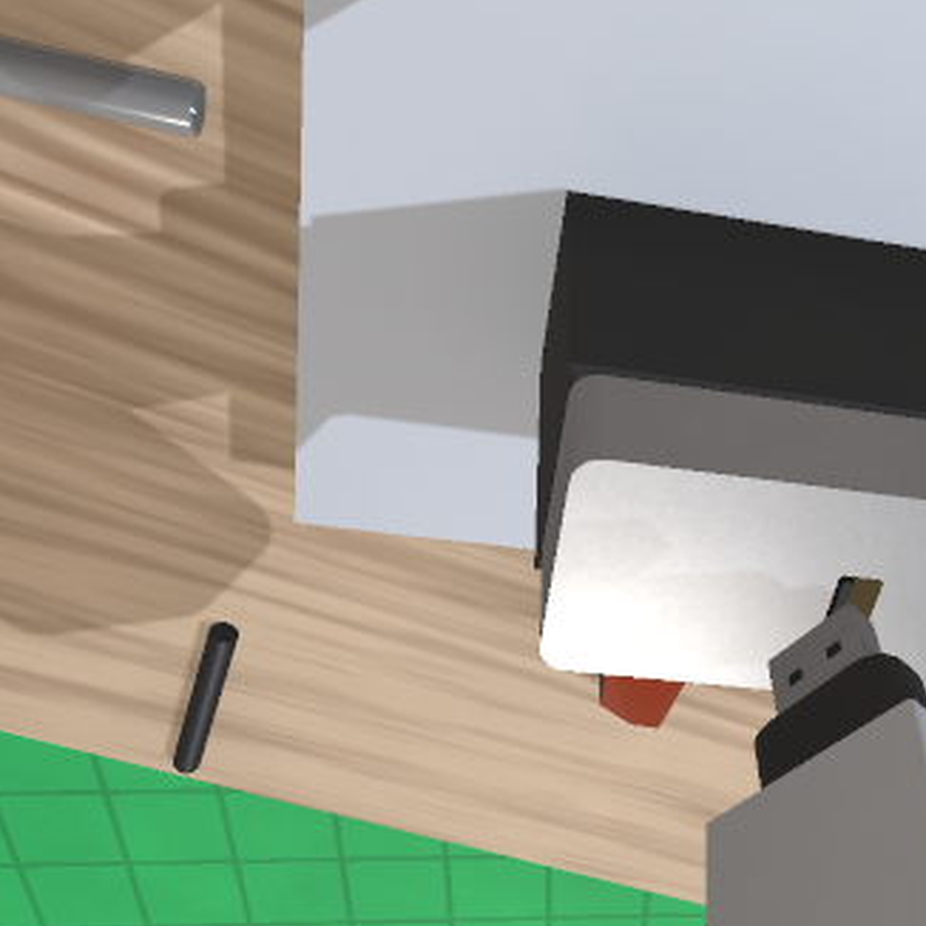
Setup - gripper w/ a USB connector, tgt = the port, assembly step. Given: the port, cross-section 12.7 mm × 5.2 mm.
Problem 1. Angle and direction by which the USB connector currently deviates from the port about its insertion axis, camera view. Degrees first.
36° clockwise

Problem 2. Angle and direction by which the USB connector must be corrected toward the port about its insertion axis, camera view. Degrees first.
36° counterclockwise

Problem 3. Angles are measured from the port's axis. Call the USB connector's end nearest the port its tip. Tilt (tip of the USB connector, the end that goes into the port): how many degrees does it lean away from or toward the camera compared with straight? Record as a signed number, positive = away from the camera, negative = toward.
4°

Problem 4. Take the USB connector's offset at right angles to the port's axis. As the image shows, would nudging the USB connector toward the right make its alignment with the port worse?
No

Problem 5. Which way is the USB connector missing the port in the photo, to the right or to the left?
It's missing it to the left.

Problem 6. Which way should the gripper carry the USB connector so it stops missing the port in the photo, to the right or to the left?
It should carry it to the right.
